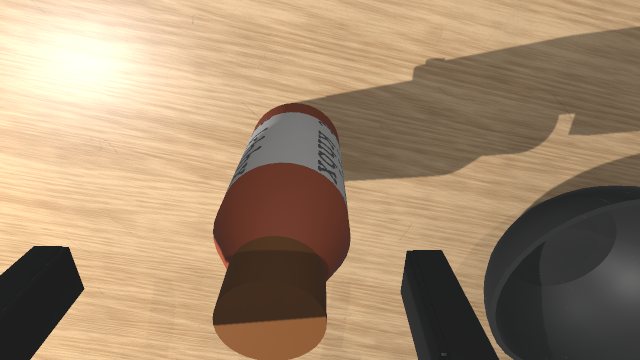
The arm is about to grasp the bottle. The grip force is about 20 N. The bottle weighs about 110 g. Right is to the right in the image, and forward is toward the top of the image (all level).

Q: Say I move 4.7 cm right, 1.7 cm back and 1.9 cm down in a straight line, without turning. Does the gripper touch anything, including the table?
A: Yes
